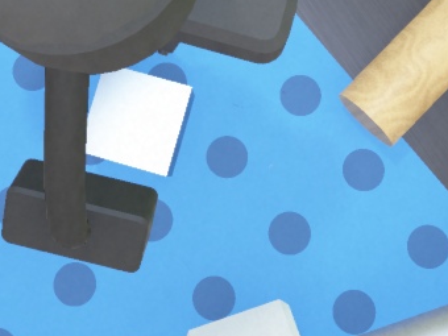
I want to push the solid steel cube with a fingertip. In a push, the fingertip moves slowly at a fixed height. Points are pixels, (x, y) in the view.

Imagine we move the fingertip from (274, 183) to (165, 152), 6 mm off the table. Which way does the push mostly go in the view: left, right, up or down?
left

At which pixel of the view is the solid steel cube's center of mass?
(139, 121)

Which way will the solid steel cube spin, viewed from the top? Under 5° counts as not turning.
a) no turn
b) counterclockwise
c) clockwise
c
